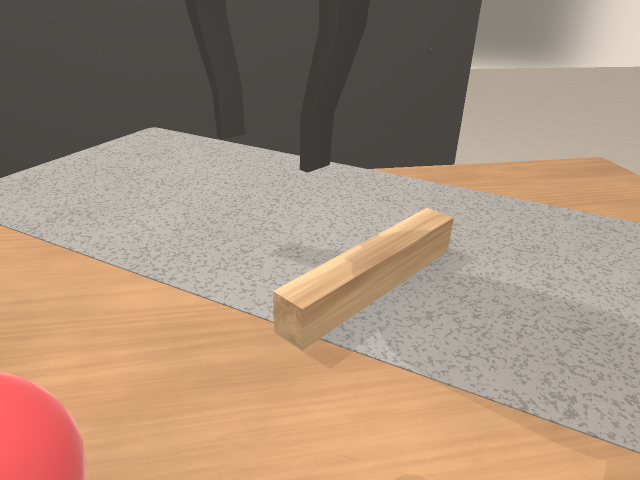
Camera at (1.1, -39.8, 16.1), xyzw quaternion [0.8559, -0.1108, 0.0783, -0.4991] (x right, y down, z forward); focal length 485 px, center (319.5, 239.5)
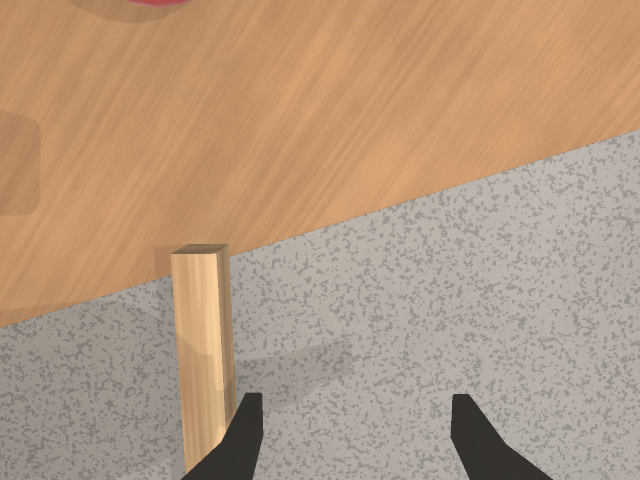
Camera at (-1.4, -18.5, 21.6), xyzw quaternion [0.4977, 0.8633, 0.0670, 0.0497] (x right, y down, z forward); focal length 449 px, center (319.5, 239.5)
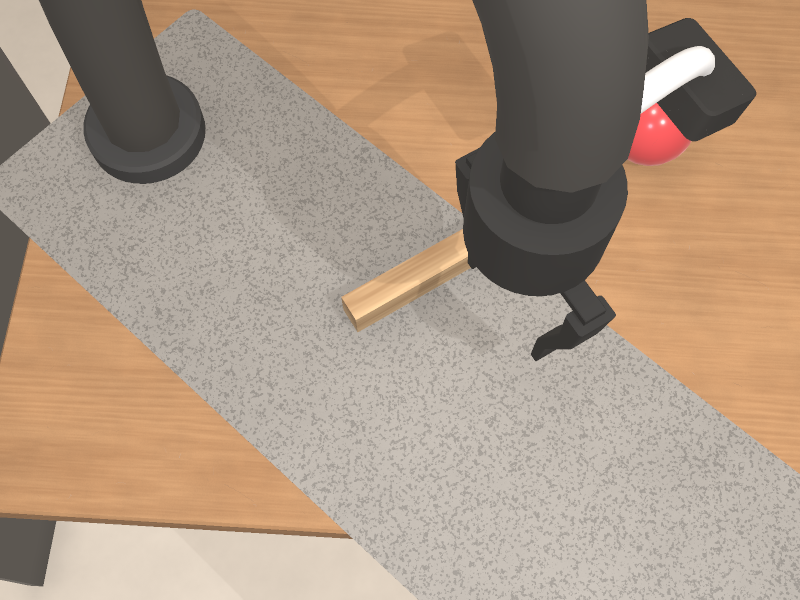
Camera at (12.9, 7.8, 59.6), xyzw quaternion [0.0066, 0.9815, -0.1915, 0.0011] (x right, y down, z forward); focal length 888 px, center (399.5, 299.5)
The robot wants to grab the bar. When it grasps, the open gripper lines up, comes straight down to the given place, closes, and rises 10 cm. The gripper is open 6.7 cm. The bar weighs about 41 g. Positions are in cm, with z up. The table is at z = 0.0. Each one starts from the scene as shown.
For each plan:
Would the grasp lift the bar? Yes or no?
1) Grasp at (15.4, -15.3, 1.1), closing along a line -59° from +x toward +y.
Yes
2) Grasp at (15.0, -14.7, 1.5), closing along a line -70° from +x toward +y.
Yes
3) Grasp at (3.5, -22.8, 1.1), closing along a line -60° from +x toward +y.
No
